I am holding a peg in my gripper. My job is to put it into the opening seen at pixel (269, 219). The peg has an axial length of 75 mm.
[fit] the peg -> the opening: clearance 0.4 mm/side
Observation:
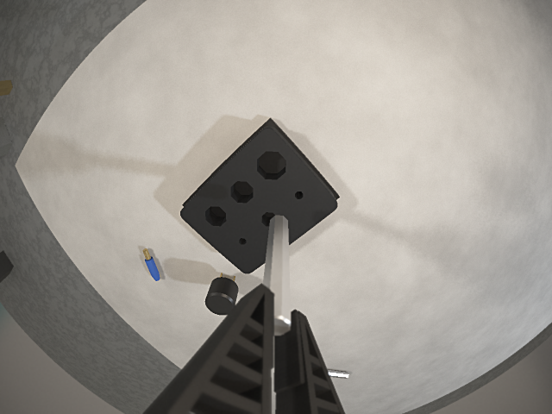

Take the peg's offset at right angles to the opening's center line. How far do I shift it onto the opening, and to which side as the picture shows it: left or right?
6.2 mm to the left

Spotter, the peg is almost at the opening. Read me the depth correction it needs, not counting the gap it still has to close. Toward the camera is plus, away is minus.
-12.8 mm
